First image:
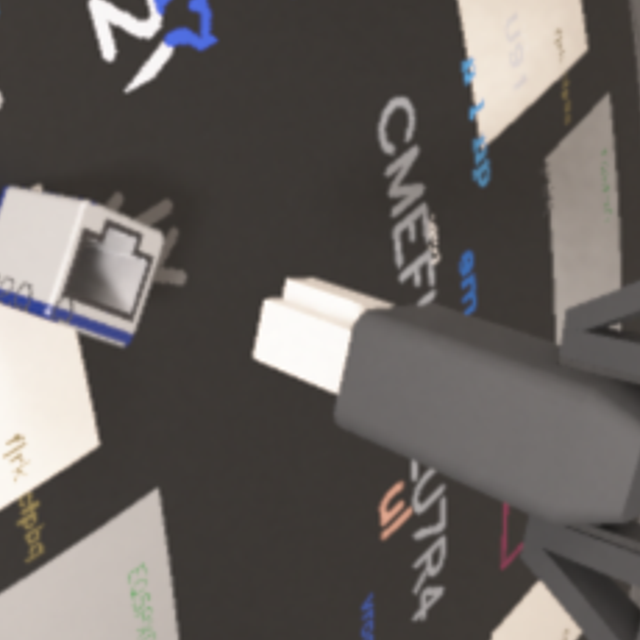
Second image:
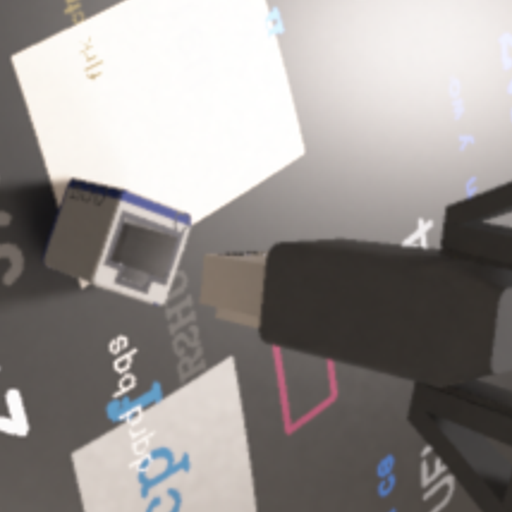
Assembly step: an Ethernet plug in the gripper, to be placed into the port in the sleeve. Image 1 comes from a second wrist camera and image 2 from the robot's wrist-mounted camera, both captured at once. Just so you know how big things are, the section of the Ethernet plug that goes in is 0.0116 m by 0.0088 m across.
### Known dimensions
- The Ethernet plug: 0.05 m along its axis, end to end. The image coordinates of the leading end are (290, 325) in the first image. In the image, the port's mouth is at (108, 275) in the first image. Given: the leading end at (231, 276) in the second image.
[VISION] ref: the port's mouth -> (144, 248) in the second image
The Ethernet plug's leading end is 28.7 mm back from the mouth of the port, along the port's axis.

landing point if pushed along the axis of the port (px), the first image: (131, 283)
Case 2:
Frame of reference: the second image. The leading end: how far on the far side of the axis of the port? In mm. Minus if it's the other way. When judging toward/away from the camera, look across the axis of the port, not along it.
-4.5
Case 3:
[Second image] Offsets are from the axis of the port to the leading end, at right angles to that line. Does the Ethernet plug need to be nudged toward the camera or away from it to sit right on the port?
Away from it
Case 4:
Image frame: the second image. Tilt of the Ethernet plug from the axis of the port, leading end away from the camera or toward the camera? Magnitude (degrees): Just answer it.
toward, 1°
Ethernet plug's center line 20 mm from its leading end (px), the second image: (330, 294)
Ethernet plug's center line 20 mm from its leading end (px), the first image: (420, 375)
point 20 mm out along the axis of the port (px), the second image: (216, 271)
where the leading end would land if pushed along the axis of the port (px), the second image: (124, 243)
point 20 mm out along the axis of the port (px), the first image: (215, 304)
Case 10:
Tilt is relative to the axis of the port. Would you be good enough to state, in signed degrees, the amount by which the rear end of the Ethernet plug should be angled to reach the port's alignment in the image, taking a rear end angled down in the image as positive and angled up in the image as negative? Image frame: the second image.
+4°
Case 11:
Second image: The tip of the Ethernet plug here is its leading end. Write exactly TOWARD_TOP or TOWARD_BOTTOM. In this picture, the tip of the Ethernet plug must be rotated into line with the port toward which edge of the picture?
TOWARD_TOP
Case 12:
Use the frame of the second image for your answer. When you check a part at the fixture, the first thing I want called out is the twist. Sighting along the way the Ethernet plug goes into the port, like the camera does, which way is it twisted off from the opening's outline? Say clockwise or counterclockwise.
counterclockwise
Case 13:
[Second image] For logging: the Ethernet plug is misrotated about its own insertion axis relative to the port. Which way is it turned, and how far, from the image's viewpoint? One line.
counterclockwise 16 degrees
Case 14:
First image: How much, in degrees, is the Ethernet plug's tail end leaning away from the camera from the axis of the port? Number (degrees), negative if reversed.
-1
